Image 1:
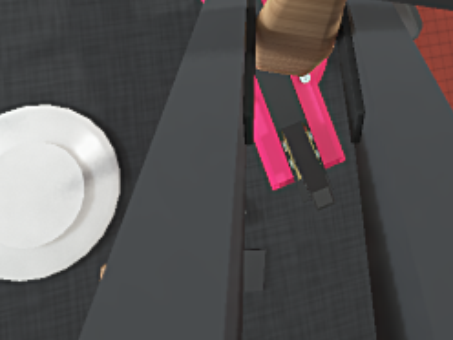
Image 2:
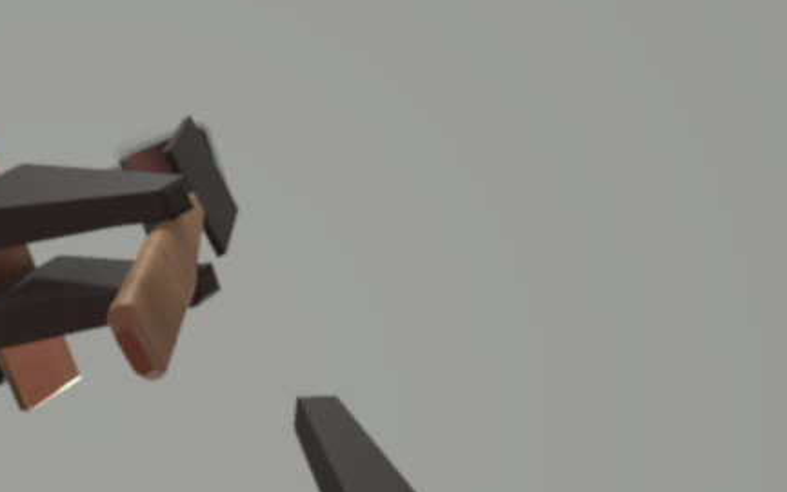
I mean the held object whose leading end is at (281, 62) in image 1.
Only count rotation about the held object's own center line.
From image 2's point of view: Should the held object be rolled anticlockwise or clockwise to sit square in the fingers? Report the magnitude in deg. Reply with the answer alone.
clockwise, 9°
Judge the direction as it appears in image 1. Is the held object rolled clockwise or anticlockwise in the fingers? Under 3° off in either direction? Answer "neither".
clockwise
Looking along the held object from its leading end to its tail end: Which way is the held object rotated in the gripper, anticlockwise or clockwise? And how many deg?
anticlockwise, 9°
